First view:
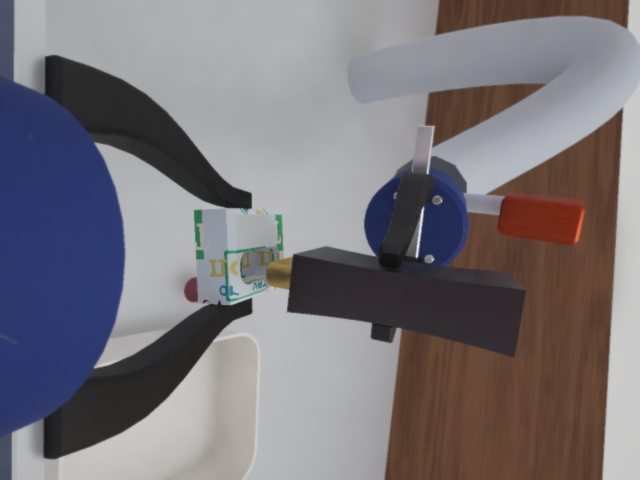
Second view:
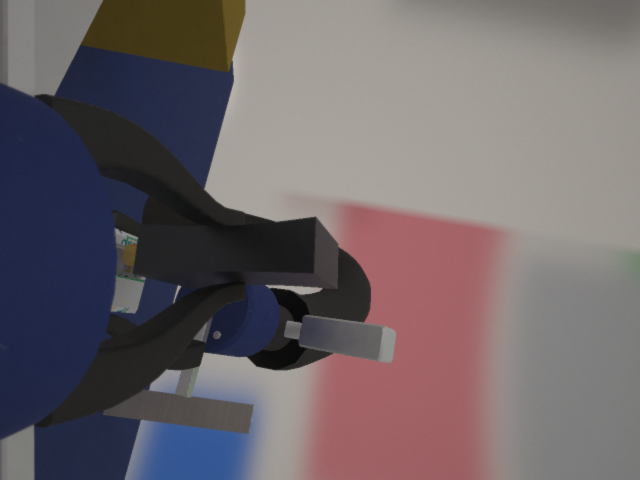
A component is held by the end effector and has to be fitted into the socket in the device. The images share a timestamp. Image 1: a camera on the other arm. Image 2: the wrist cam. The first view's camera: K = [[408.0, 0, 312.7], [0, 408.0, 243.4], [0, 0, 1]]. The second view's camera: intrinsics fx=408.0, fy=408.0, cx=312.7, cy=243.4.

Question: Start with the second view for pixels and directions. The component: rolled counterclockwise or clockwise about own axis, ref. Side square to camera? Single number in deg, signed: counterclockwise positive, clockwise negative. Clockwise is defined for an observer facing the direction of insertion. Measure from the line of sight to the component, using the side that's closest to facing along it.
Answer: -12

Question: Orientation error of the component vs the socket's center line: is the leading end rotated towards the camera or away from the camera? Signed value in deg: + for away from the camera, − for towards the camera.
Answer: +4

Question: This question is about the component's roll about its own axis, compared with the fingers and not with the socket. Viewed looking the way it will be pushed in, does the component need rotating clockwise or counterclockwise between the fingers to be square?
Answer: counterclockwise

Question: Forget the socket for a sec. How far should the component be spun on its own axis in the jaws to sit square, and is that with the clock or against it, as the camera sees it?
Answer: 12 degrees against the clock

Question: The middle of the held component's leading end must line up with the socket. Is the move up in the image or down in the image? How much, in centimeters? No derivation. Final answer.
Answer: 0.2 cm down

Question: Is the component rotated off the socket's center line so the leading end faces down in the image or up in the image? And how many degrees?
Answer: 9° down

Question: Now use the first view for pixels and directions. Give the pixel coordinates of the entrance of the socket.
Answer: (262, 264)

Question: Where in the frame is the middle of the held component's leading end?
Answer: (279, 270)

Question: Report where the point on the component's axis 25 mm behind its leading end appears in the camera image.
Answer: (343, 280)

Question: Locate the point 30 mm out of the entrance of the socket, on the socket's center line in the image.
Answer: (334, 265)

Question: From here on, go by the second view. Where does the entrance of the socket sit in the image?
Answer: (126, 261)

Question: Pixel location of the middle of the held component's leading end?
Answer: (143, 259)

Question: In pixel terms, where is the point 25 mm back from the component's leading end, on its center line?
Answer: (195, 258)

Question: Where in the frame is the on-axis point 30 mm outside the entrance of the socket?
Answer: (189, 272)

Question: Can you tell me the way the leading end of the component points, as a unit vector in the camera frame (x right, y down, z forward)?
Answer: [-0.97, 0.02, 0.25]

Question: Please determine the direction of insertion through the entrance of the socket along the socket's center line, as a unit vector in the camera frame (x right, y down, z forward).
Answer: [-0.97, -0.14, 0.20]

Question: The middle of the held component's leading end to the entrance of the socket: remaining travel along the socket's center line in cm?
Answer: 0.8 cm

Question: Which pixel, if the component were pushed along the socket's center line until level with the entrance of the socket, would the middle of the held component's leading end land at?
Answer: (127, 256)

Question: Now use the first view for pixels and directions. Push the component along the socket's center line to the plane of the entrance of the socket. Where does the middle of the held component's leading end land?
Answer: (262, 269)
